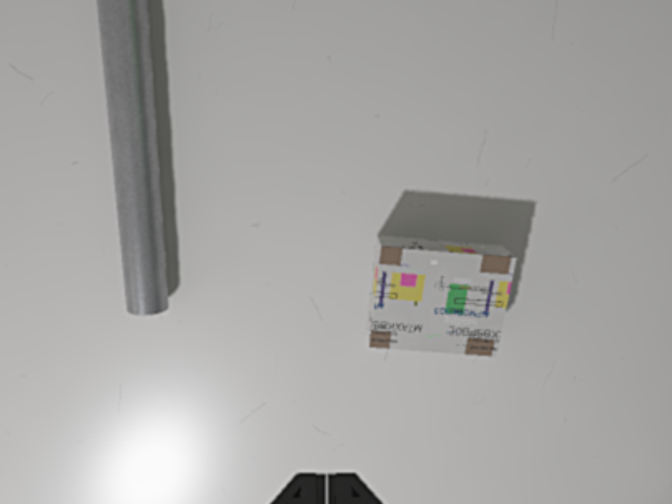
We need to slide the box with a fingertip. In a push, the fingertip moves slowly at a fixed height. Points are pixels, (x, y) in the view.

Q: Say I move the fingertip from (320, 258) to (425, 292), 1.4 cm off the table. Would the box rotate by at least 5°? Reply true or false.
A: false
